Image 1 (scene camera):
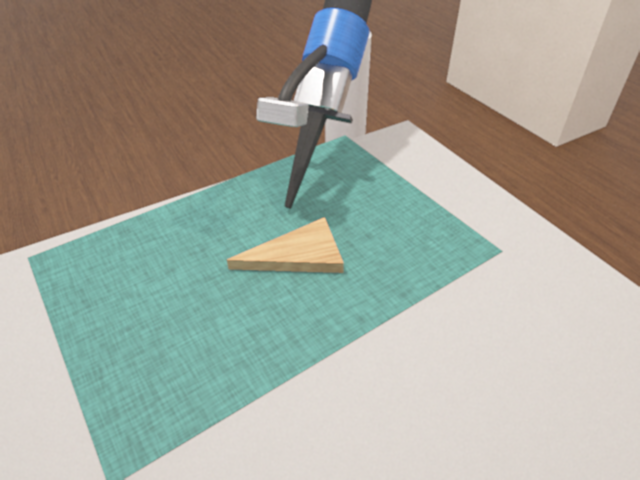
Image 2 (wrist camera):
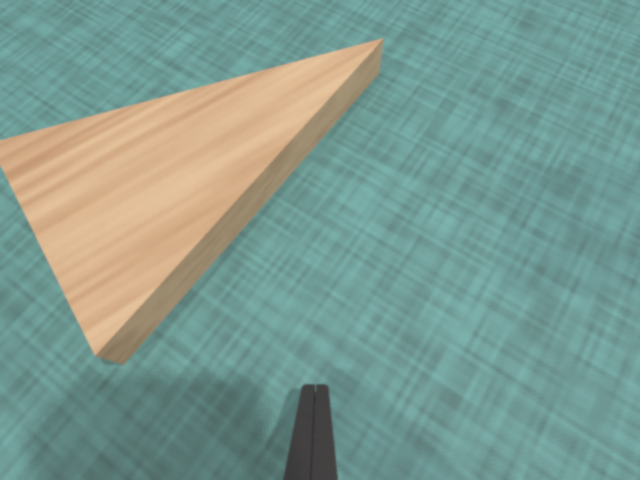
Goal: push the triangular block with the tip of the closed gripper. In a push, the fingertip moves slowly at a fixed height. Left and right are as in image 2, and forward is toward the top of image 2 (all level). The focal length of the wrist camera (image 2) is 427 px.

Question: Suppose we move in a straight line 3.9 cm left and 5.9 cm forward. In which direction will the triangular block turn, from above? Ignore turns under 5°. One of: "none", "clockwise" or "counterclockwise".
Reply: none

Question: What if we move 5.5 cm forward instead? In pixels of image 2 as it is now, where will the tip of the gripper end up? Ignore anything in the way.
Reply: (316, 197)
